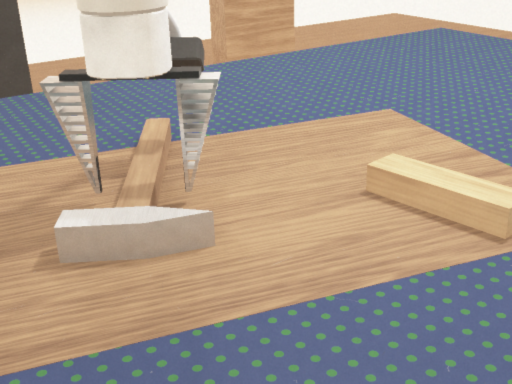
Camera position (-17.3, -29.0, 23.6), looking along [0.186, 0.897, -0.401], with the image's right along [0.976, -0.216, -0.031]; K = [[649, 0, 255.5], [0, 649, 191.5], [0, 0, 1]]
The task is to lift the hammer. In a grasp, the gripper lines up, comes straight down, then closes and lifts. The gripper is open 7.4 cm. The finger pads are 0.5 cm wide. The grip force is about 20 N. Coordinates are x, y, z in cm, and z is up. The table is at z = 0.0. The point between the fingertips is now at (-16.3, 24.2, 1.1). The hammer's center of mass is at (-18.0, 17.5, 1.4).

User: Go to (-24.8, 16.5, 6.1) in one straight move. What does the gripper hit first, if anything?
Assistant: Nothing
